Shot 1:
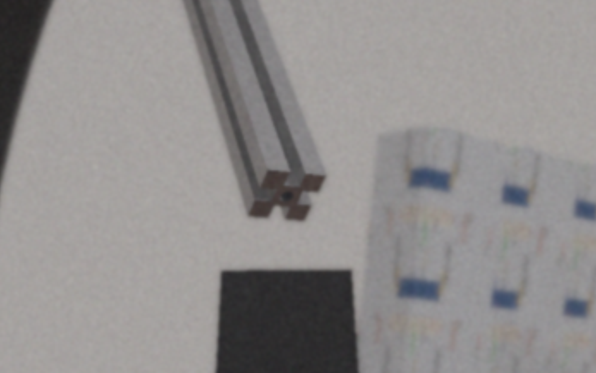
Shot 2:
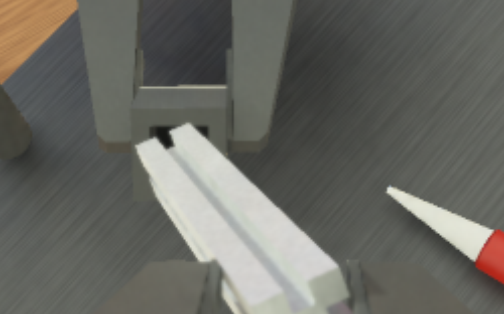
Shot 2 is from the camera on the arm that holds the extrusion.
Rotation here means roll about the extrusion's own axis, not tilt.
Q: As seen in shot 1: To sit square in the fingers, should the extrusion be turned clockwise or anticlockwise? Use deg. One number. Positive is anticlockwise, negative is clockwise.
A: +20
